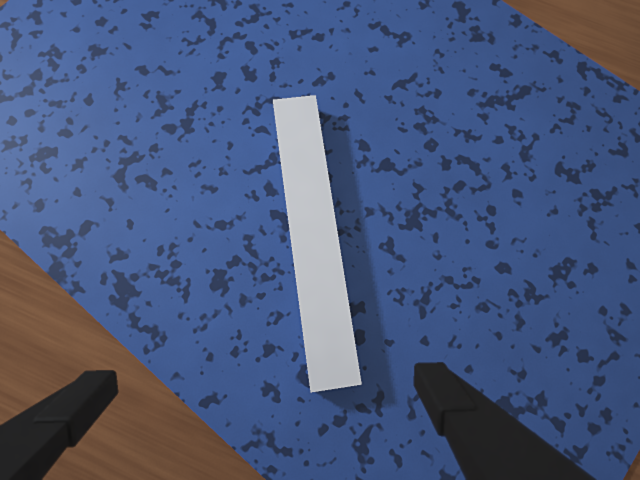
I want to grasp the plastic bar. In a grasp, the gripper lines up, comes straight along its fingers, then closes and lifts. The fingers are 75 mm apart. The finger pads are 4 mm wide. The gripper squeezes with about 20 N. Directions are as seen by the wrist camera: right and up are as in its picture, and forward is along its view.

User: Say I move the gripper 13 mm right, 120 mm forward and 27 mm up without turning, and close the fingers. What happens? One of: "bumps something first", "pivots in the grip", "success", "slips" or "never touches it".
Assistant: success

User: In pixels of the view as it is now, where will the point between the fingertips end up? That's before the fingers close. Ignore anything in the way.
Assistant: [319, 255]

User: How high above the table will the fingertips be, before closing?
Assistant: 9 mm
